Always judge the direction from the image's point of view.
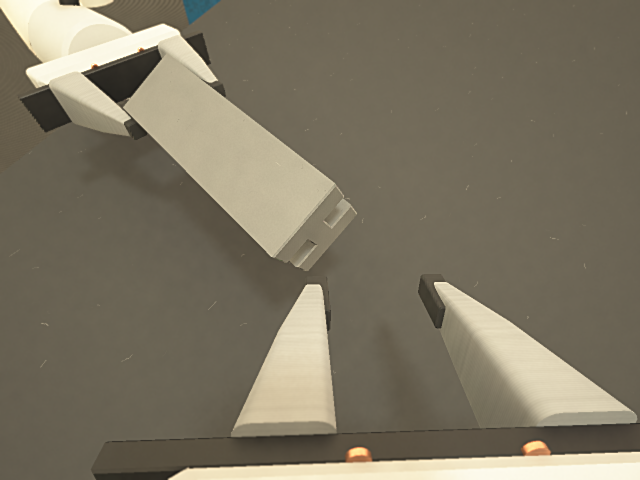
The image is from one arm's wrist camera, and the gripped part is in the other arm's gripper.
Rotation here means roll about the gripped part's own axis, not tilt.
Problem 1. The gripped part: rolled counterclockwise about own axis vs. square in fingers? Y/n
Yes
